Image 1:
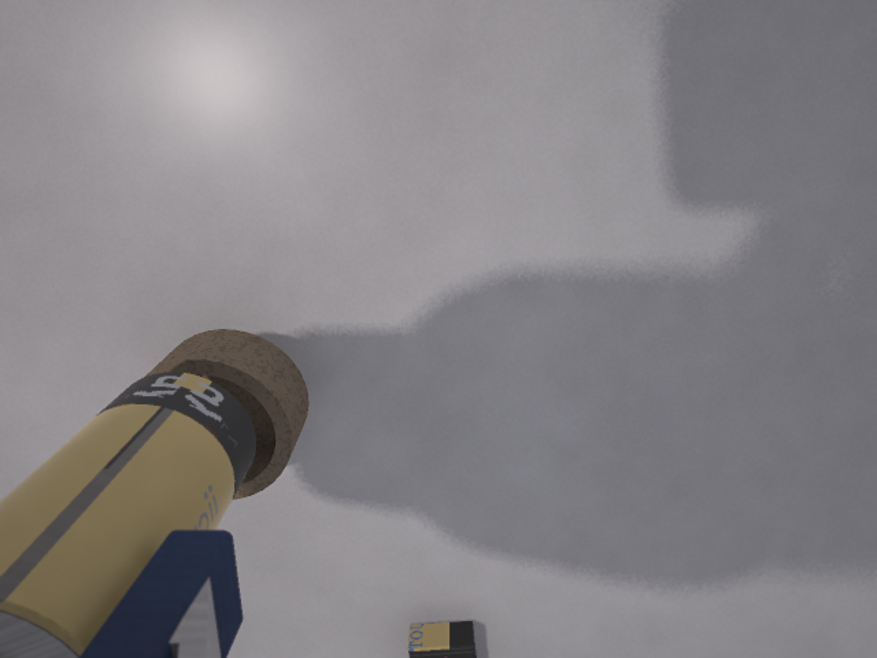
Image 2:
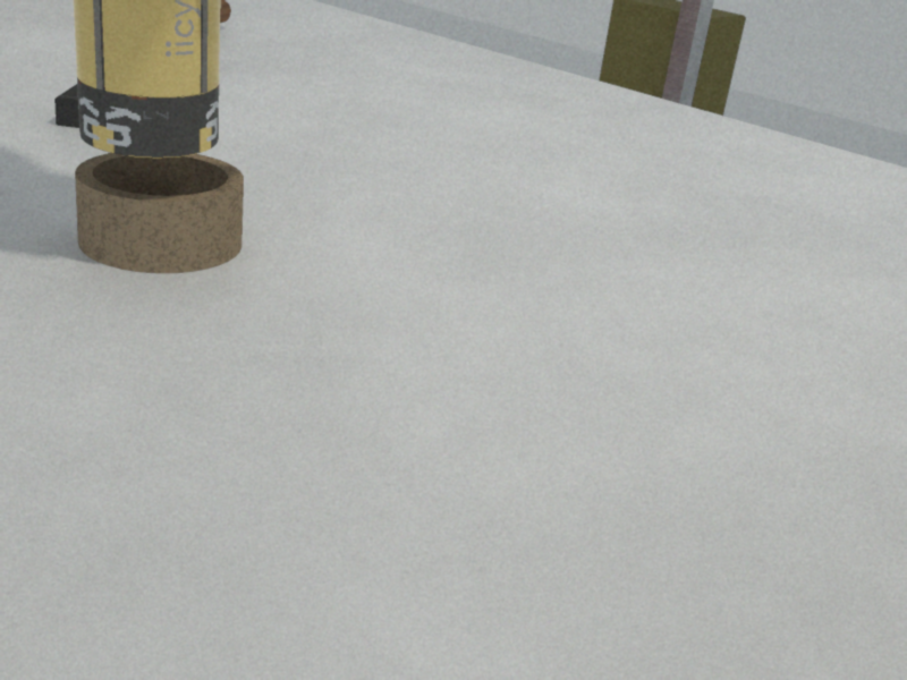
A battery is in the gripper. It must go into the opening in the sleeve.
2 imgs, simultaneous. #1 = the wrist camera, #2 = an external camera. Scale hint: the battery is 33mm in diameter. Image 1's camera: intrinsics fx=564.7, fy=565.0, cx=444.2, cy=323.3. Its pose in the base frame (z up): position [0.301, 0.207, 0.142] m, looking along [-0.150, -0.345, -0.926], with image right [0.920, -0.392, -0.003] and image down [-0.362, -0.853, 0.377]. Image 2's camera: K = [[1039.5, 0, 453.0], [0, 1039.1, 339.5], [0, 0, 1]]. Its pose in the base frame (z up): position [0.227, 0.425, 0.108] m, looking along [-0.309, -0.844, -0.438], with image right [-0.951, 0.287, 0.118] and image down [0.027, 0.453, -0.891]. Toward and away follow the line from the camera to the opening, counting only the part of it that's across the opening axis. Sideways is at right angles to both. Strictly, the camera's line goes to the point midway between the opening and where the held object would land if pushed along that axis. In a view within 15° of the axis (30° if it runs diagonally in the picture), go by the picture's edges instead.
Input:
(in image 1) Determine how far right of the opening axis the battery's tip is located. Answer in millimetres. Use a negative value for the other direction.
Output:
-4.4
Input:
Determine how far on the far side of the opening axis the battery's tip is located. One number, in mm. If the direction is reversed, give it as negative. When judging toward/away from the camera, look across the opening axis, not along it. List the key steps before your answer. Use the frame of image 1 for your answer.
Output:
Image 1: leading end at (185, 435), opening at (209, 433)
Image 2: leading end at (150, 137), opening at (161, 173)
Let g be the gap along the axis, d the offset away from image 1's camera, and s the offset to the right in image 1
s ≈ -4.4 mm
In image 1 it looks 2.8 mm out along the axis: 0.63 g + 0.77 d + 0.02 s = 2.8
In image 2 it looks 8.8 mm out along the axis: 0.95 g + 0.16 d + 0.27 s = 8.8
Solving: g = 11.5 mm, d = -5.6 mm
Final answer: -5.6
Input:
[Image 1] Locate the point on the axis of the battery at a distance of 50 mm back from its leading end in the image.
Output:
(40, 618)
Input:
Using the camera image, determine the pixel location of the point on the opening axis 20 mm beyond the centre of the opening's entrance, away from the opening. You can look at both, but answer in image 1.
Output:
(174, 484)
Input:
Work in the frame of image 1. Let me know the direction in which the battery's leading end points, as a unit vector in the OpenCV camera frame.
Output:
[0.00, -0.36, 0.93]
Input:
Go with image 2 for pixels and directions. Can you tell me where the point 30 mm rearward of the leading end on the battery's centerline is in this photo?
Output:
(148, 13)
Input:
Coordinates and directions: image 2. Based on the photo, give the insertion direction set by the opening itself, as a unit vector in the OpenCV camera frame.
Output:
[-0.12, 0.89, 0.44]
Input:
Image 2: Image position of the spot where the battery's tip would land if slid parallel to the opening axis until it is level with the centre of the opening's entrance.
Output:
(150, 181)
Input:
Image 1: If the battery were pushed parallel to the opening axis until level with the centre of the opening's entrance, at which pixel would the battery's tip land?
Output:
(205, 409)
